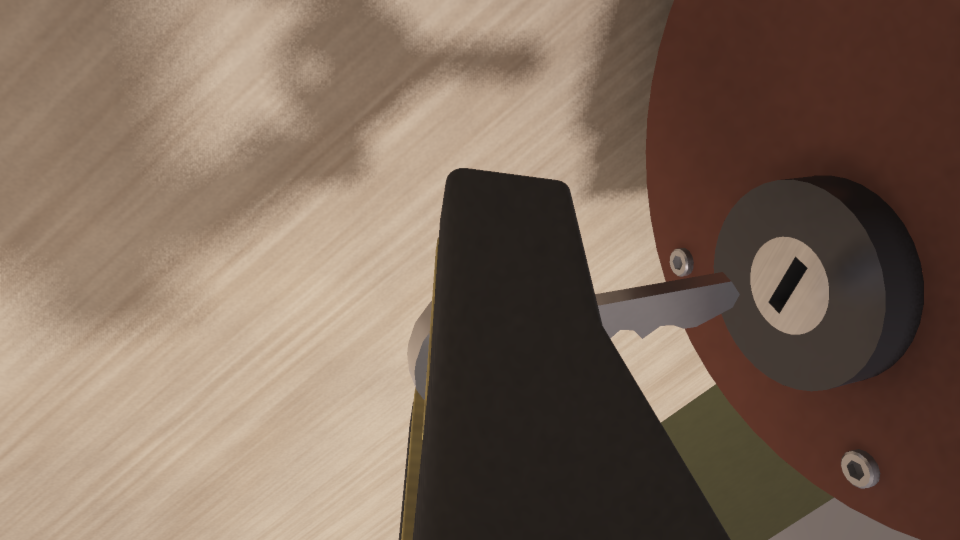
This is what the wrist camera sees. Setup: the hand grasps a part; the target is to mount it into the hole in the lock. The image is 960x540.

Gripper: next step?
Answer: It's lined up and straight, so slide it straight in.
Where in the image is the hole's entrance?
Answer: (787, 285)
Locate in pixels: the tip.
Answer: (731, 296)
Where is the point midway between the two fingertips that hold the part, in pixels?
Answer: (477, 328)
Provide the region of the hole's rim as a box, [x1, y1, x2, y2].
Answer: [768, 256, 808, 314]
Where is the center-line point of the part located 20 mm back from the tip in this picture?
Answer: (613, 318)
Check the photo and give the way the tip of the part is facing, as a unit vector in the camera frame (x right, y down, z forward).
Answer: [0.92, -0.13, 0.36]
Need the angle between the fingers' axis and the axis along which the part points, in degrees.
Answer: 69°
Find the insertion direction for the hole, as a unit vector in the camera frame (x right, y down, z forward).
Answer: [0.92, -0.13, 0.37]
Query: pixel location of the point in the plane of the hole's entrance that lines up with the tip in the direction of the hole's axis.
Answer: (787, 285)
